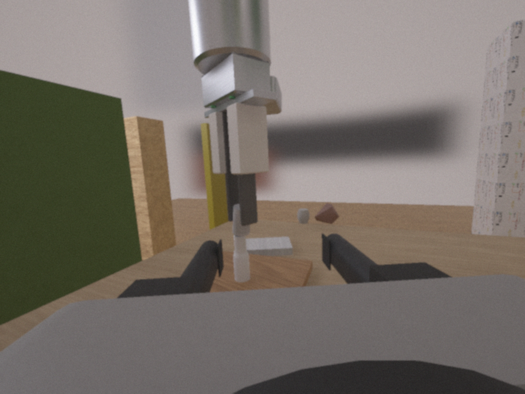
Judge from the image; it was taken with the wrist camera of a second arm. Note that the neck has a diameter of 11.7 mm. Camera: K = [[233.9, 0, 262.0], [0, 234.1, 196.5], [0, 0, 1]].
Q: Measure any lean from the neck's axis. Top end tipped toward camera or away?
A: toward
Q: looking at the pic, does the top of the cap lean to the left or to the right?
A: right
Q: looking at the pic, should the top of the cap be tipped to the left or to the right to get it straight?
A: left
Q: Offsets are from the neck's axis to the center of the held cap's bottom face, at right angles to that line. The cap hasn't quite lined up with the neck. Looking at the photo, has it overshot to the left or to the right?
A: It has overshot to the right.
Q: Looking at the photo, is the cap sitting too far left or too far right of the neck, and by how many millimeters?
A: Too far right, 1.7 mm
